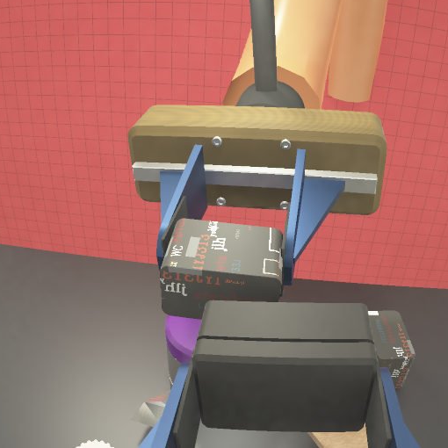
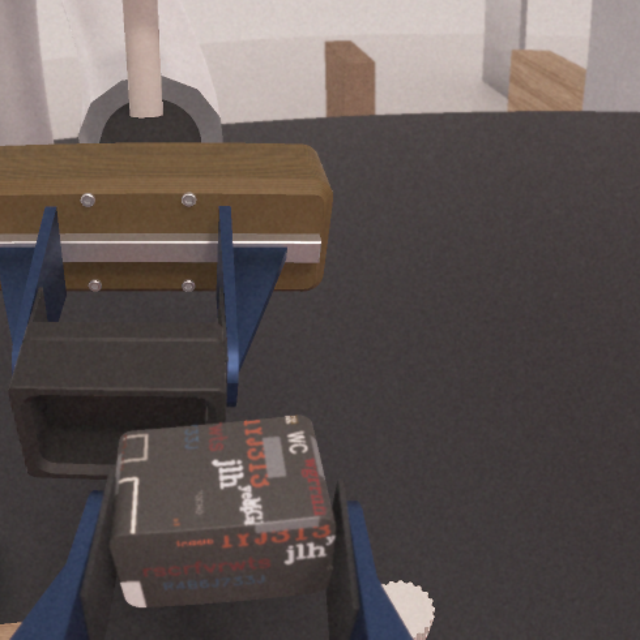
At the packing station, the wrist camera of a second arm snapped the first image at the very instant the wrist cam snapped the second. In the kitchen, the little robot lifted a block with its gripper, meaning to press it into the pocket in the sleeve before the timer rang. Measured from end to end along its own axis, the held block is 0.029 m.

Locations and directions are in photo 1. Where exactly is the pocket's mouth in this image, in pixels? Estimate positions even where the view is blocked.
(285, 341)
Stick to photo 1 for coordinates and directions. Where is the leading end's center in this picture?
(219, 298)
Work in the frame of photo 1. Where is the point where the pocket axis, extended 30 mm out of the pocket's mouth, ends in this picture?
(286, 288)
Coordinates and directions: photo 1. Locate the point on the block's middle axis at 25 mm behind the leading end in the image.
(226, 254)
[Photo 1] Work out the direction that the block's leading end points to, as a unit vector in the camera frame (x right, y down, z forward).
[-0.06, 0.54, -0.84]
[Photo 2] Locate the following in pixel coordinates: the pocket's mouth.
(119, 438)
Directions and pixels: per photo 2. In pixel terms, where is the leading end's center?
(219, 464)
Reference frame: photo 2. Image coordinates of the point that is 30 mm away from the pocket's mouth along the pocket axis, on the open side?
(109, 539)
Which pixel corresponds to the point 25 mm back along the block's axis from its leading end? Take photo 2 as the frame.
(224, 550)
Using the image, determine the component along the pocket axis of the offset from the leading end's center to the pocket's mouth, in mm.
14 mm
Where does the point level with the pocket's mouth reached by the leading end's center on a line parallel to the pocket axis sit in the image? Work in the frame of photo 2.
(217, 420)
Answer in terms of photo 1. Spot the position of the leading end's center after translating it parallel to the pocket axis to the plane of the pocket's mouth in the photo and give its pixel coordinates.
(213, 323)
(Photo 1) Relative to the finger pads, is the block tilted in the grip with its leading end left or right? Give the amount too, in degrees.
Right, 4.8 degrees
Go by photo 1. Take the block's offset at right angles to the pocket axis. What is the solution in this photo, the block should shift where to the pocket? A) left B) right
B
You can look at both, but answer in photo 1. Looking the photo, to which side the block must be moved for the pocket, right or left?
Right
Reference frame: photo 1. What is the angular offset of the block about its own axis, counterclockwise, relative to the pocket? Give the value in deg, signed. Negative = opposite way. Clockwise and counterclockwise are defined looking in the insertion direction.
6.4
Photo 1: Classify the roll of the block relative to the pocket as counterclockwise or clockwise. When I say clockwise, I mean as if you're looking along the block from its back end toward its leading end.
Counterclockwise
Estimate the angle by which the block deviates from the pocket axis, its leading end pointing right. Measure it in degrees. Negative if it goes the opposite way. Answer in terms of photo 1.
1.2
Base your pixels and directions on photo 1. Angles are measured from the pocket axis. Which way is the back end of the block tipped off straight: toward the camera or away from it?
The back end is tipped toward the camera.
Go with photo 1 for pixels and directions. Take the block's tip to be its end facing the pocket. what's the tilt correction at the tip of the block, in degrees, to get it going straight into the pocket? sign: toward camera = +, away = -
+5.8°
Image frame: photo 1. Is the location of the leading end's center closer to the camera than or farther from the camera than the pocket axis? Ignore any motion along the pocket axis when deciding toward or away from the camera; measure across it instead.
Closer
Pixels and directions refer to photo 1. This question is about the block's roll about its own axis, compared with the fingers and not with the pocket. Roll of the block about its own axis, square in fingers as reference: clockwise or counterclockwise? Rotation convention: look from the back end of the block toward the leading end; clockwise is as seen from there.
Counterclockwise
